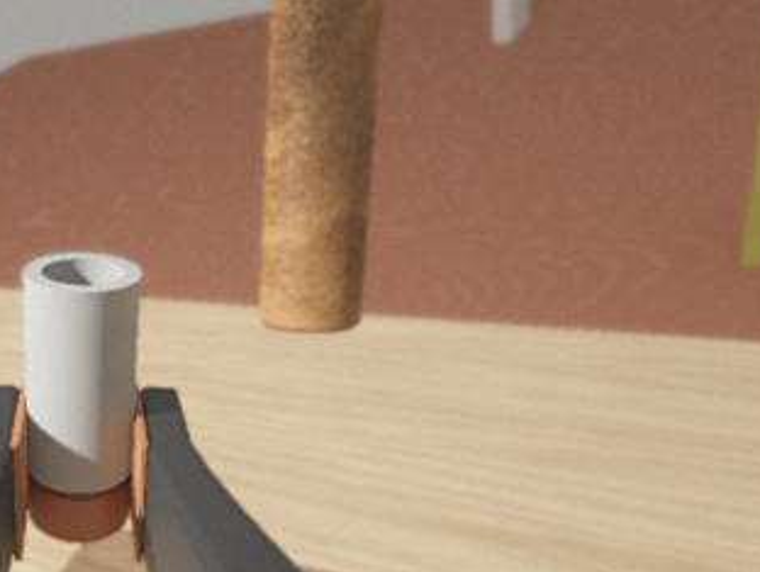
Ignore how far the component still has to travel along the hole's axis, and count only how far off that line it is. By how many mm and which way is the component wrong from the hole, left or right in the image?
24.7 mm right
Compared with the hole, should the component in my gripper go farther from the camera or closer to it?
It should go farther from the camera.
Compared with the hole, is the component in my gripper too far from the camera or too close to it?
It's too close to the camera.
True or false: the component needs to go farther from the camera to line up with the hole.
True
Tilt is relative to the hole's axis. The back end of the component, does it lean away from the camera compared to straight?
Yes
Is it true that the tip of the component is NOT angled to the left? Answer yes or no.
yes
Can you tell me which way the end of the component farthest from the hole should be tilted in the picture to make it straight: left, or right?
Right
